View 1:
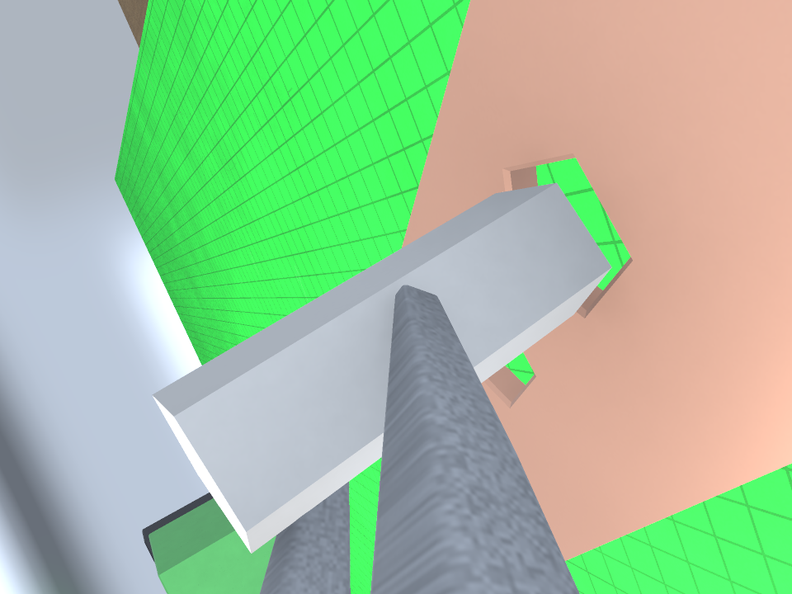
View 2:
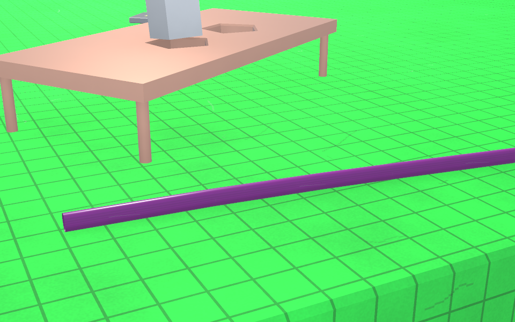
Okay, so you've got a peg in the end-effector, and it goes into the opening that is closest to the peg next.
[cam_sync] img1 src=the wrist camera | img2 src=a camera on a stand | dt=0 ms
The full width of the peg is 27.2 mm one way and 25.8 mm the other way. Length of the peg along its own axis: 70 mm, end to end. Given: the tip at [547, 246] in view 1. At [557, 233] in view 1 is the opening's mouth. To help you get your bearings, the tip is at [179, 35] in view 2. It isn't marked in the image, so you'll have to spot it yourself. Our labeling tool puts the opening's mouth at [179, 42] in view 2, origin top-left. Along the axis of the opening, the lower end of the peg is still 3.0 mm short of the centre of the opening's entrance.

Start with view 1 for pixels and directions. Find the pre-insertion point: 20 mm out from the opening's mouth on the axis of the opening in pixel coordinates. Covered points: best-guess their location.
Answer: [472, 277]

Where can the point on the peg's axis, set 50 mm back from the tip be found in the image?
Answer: [322, 395]

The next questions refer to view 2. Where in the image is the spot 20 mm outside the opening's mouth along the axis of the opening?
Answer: [178, 1]

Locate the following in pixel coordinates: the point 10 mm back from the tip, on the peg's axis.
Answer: [176, 15]

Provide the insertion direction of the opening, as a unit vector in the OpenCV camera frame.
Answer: [0.00, 0.93, 0.36]

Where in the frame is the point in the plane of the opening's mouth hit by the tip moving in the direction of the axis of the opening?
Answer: [179, 41]

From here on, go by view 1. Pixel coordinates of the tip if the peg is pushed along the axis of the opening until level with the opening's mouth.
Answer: [559, 240]

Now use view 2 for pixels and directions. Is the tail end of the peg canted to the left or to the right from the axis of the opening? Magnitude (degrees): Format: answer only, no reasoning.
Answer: Left, 4°

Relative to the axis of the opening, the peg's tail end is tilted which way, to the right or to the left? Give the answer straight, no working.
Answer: Left

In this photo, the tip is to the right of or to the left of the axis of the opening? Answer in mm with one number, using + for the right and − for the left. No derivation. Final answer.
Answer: -0.2

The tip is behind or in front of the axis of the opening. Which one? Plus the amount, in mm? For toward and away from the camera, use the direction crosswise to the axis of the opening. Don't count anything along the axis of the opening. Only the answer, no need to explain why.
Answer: Behind, 1.3 mm

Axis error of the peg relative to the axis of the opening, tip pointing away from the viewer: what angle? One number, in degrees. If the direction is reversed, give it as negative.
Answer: -4

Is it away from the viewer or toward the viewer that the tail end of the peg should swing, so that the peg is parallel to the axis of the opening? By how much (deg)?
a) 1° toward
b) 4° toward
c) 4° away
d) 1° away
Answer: b
